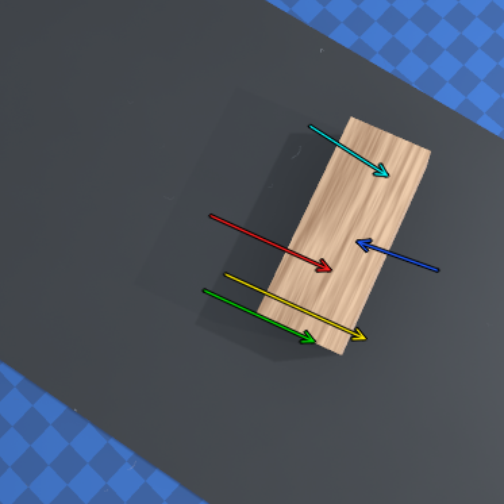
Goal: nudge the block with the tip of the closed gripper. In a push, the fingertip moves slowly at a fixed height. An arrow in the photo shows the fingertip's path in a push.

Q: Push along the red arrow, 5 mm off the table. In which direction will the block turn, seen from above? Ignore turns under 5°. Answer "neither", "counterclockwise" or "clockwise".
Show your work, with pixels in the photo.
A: The push goes from (210, 215) to (329, 269).
In the photo, it goes mostly right.
The center of mass is at (346, 236).
The push's line passes below the center of mass.
Pushing right, below the center of mass, turns it counterclockwise.
Answer: counterclockwise
